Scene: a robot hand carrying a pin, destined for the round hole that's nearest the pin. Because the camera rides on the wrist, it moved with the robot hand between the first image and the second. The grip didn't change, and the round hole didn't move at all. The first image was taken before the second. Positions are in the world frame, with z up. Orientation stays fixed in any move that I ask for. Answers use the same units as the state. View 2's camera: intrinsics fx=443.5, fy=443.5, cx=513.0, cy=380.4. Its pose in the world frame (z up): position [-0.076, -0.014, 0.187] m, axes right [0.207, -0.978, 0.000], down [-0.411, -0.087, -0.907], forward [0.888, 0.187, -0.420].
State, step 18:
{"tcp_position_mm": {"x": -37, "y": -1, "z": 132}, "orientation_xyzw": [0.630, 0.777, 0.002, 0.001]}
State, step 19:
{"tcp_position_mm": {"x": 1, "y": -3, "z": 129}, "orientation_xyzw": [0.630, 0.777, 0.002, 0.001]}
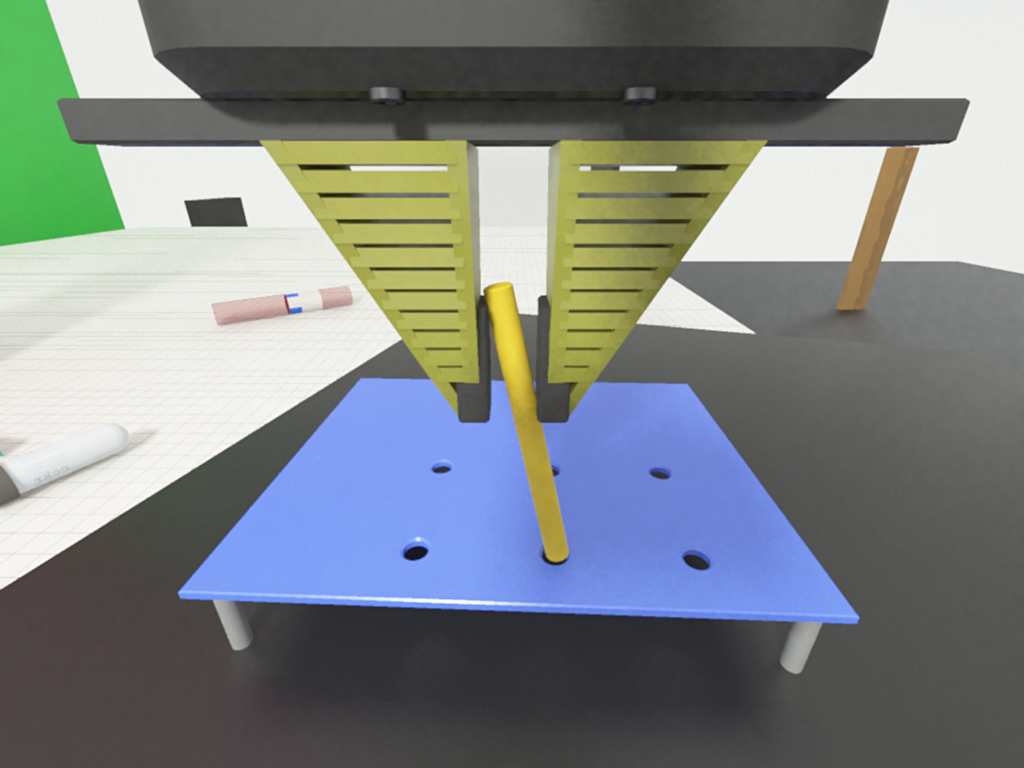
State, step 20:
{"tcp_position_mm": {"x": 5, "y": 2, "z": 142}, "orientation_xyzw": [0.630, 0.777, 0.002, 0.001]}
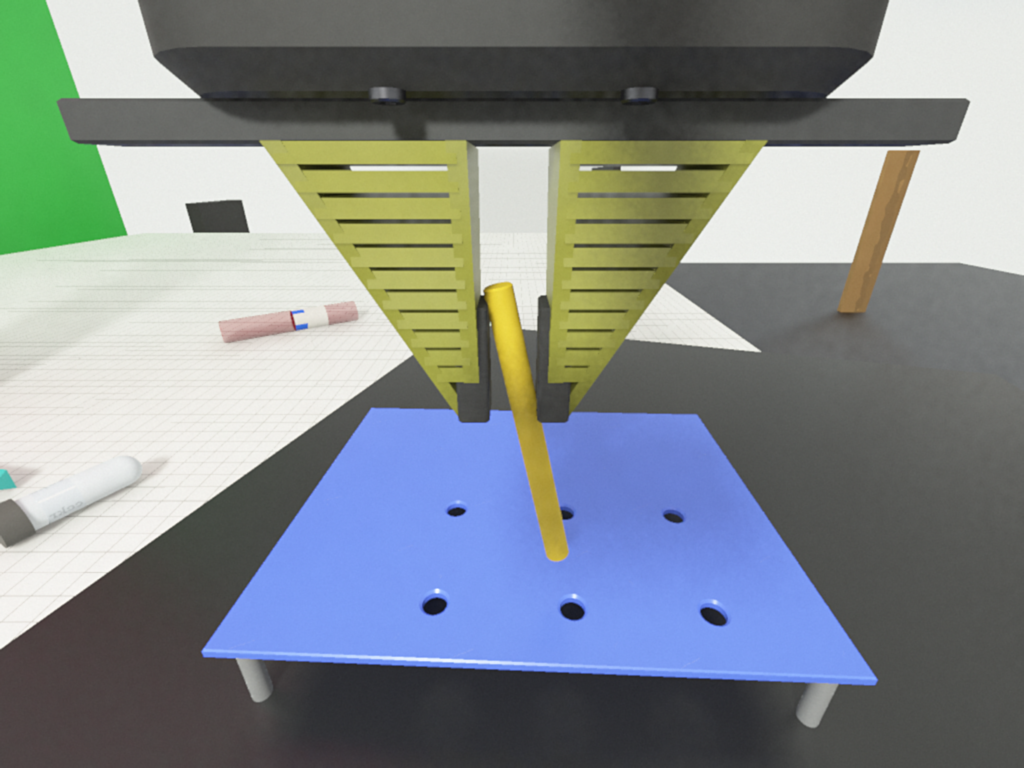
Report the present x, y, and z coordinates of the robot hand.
{"x": 5, "y": 2, "z": 142}
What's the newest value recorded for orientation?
[0.630, 0.777, 0.002, 0.001]
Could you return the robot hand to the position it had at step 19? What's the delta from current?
{"x": -4, "y": -5, "z": -13}
